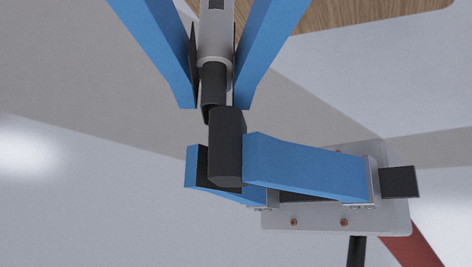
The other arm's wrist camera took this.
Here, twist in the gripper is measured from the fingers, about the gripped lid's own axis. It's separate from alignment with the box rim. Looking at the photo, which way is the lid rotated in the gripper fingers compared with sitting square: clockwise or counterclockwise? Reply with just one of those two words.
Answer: clockwise
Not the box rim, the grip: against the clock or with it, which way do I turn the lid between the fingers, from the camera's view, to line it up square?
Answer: against
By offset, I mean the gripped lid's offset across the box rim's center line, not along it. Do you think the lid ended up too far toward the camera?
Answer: No
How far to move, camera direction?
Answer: 2.6 mm toward the camera.
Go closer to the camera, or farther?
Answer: Closer.
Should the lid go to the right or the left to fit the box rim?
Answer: It should go to the left.
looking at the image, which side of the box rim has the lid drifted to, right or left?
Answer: right
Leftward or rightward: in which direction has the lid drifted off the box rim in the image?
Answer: Rightward
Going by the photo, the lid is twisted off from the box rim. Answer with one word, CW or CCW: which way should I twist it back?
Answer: CW
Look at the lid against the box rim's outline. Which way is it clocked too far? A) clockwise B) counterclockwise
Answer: B
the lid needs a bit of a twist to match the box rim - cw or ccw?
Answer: cw
